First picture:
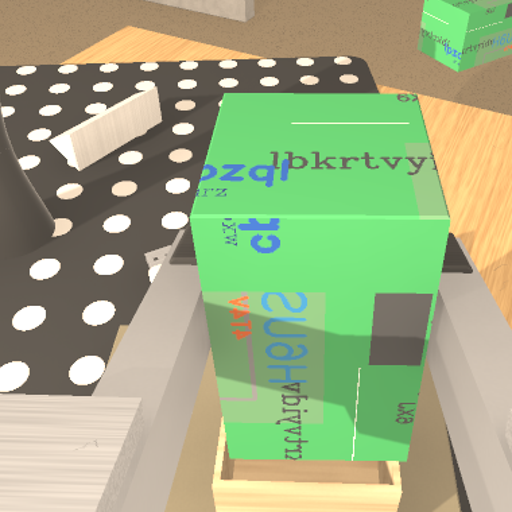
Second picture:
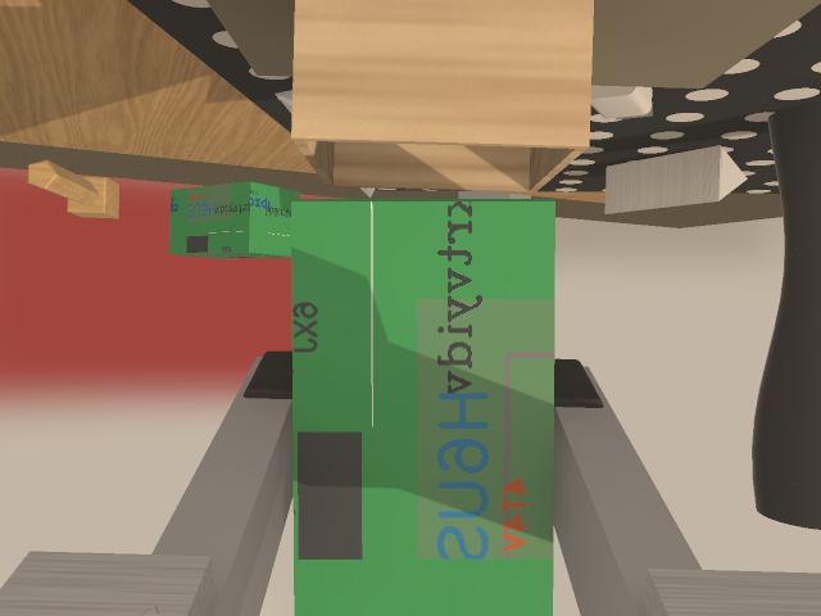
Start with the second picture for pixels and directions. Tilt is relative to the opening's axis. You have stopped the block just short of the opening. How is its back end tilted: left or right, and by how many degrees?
Right, 2°
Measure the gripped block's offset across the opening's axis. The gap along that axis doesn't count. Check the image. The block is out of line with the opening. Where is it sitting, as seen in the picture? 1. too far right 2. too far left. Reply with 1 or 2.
2
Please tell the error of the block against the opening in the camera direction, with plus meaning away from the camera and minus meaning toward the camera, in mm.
+1 mm
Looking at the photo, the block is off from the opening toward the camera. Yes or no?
No
